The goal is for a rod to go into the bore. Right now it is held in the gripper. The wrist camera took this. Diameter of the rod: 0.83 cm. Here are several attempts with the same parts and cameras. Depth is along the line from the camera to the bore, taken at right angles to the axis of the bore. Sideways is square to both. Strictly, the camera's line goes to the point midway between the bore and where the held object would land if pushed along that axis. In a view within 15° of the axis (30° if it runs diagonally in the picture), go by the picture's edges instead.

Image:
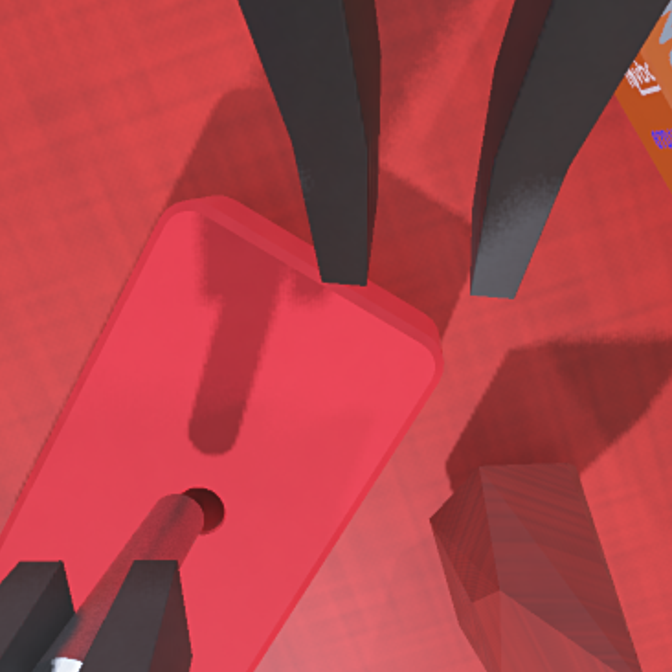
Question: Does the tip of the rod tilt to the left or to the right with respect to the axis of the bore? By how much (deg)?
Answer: 0°
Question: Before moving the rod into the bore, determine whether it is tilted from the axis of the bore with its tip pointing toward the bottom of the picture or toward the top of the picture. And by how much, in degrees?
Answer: 0°
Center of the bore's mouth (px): (199, 510)
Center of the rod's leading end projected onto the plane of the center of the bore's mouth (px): (196, 490)

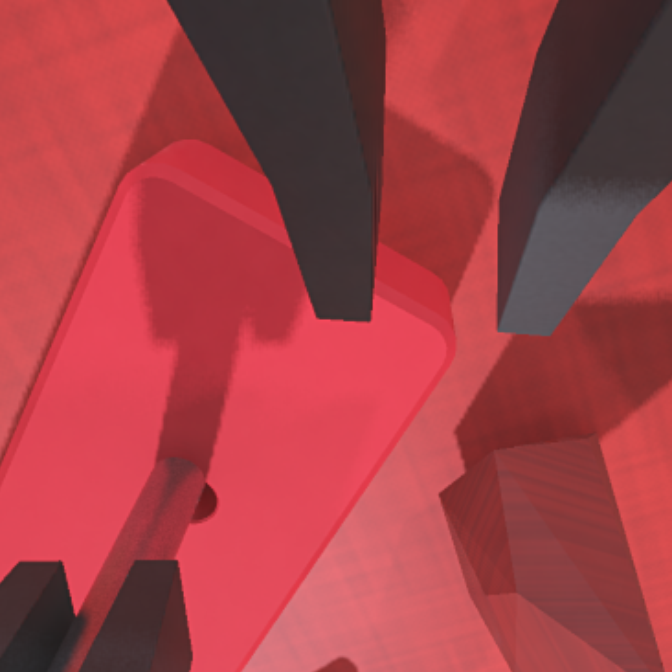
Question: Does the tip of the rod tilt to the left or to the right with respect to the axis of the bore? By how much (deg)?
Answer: 0°
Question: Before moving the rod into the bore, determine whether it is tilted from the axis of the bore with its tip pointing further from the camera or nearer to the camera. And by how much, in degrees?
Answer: Nearer, 3°
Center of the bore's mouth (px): (189, 500)
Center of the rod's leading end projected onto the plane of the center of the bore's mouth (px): (179, 475)

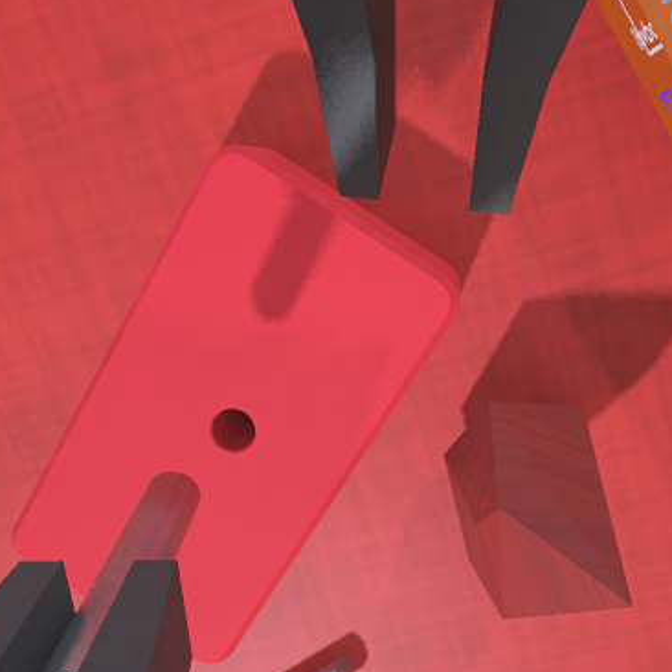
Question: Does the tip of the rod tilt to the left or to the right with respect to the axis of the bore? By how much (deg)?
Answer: Left, 5°
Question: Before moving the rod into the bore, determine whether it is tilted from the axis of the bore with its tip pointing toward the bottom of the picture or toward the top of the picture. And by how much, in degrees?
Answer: Up, 9°
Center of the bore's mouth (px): (233, 430)
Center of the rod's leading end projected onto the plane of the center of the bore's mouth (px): (228, 436)

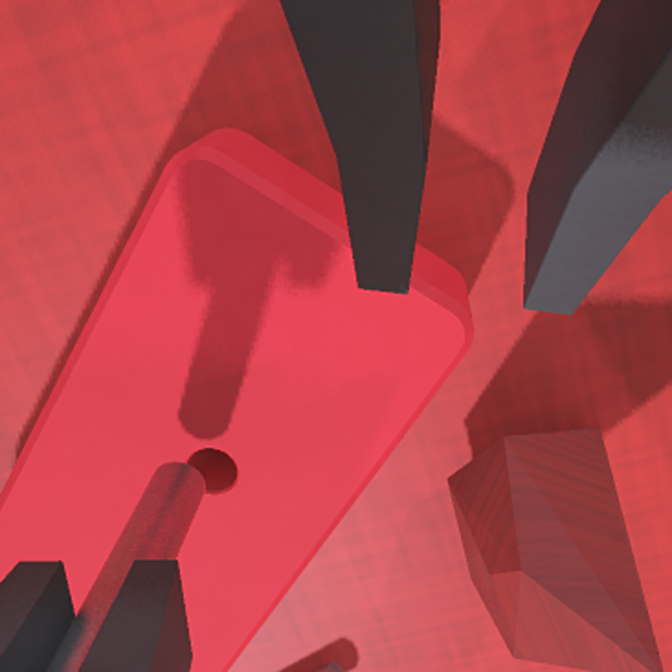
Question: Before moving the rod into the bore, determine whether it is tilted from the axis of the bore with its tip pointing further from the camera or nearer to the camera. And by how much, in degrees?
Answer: Nearer, 2°
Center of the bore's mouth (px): (211, 471)
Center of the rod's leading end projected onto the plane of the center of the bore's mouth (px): (192, 457)

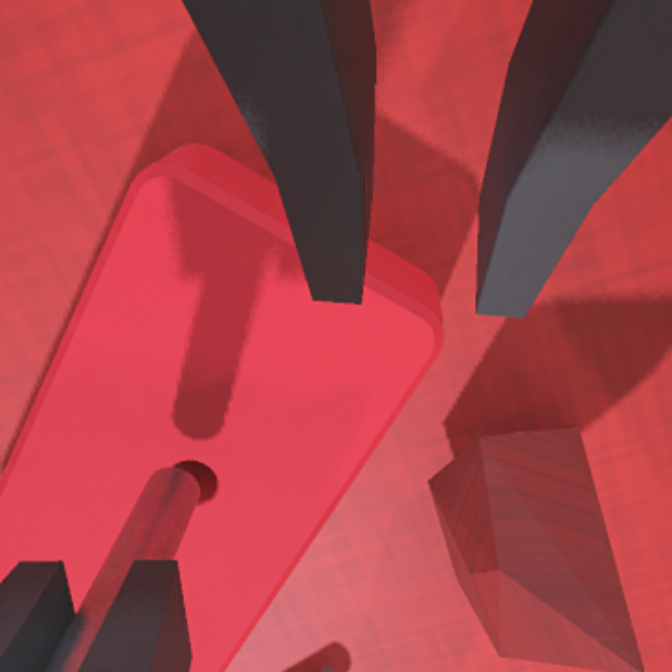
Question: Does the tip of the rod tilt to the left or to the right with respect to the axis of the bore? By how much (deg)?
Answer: 0°
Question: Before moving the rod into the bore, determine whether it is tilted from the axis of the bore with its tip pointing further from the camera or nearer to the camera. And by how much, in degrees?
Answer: 0°
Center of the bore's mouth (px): (192, 482)
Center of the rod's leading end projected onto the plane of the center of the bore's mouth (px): (187, 461)

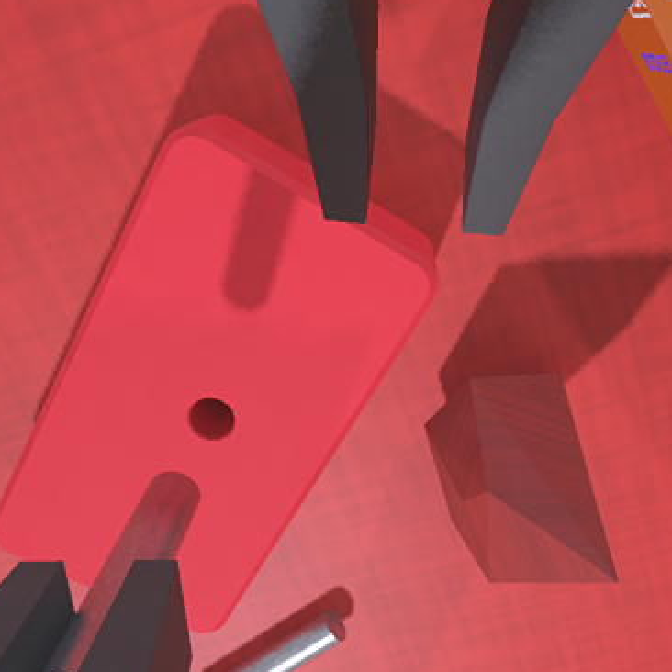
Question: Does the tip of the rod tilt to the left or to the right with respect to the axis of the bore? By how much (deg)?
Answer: 0°
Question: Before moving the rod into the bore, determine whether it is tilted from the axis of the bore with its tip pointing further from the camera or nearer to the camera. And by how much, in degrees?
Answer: 0°
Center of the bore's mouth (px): (211, 419)
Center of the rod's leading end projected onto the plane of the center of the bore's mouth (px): (211, 419)

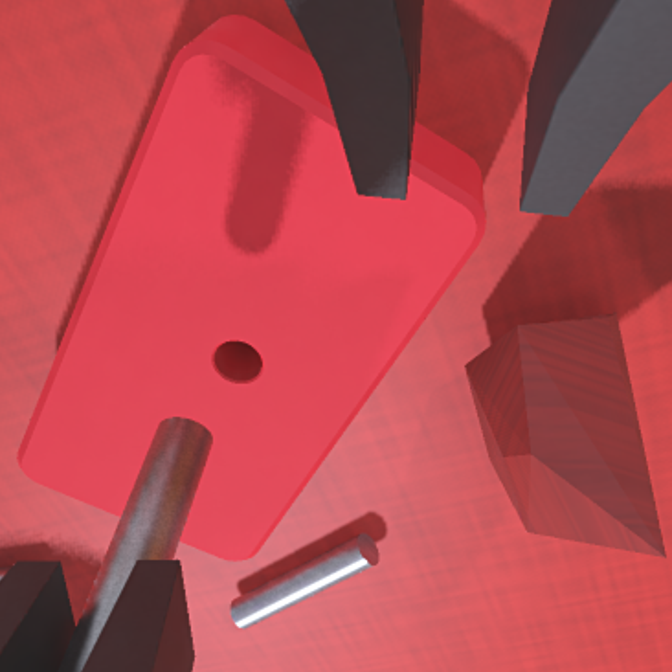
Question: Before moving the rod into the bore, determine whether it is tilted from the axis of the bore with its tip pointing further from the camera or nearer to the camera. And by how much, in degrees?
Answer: Nearer, 12°
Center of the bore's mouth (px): (237, 362)
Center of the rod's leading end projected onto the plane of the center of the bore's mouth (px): (223, 349)

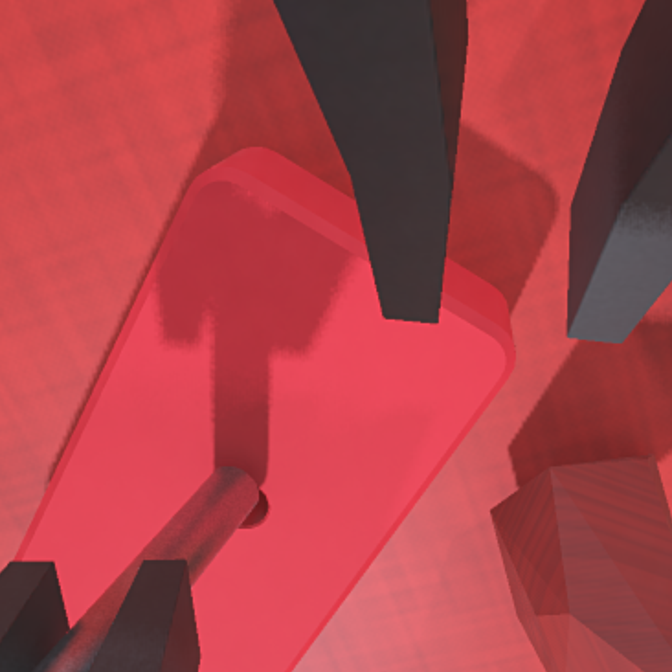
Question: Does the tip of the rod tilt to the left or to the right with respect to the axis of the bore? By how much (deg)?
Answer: Right, 10°
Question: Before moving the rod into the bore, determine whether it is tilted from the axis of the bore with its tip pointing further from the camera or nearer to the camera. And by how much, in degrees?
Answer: Nearer, 8°
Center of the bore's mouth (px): (241, 504)
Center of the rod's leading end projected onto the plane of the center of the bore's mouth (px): (237, 482)
